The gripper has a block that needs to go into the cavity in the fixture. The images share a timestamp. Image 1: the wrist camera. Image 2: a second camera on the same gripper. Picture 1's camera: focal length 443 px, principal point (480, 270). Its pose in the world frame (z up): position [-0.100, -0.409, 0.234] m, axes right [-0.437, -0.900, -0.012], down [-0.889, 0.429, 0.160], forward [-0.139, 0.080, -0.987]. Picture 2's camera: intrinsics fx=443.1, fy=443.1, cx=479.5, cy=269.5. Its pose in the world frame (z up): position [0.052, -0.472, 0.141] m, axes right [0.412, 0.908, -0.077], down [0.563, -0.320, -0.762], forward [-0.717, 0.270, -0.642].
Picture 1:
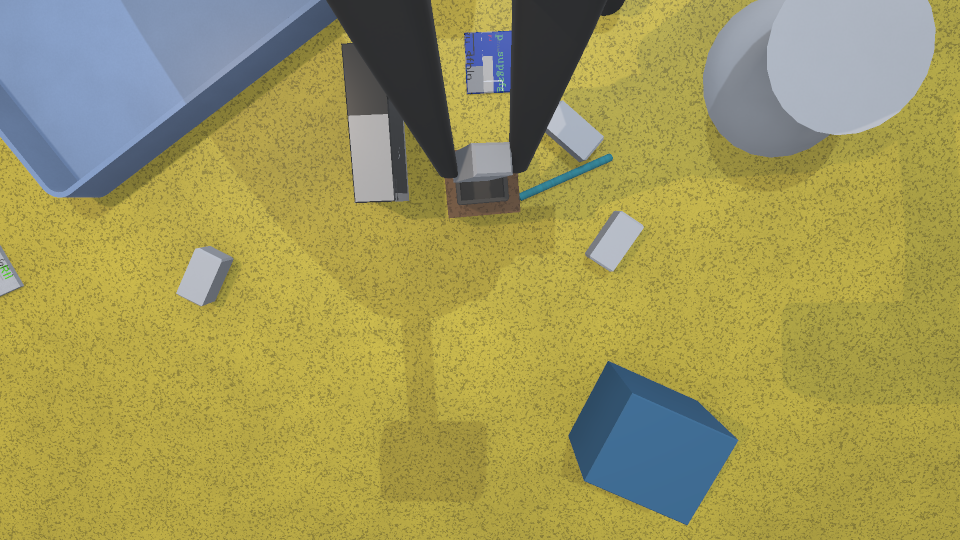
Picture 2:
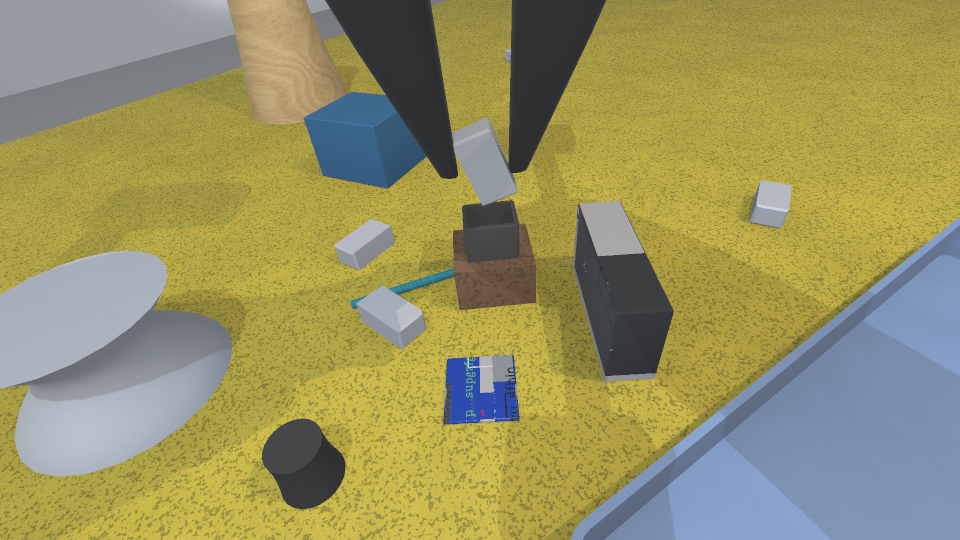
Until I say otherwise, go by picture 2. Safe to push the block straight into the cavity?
No. Tilt the block's tail end 19 deg right, pivoting on its tip. Shift the block 4.7 mm left and 4.8 mm to the far side. Then slide it straight in.
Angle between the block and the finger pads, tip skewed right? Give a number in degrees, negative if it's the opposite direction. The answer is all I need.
19
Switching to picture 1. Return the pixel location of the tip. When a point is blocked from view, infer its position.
(469, 167)
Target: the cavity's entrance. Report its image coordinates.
(481, 180)
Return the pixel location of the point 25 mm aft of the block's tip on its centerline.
(490, 160)
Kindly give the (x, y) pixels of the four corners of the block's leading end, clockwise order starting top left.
(453, 156), (482, 155), (484, 178), (455, 180)
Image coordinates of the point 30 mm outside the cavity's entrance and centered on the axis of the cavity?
(480, 177)
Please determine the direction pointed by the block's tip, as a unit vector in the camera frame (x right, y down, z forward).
[-0.32, -0.11, 0.94]
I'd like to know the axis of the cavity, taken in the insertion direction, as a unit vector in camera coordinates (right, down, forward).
[0.01, -0.16, 0.99]
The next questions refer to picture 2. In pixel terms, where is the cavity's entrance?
(489, 214)
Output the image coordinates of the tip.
(499, 193)
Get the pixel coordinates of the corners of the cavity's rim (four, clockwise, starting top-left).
(466, 206), (509, 202), (514, 222), (467, 226)
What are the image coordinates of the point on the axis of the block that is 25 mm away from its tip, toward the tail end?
(473, 138)
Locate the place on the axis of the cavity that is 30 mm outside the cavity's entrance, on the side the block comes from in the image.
(484, 146)
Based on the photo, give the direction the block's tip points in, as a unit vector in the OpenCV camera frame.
[0.40, 0.68, 0.61]
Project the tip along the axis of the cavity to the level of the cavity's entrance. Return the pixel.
(501, 219)
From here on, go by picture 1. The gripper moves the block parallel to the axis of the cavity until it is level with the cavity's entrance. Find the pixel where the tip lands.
(470, 169)
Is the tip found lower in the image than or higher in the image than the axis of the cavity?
higher
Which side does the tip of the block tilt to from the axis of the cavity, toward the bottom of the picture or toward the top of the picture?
down
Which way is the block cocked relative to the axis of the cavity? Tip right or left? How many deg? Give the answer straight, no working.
left, 19 deg
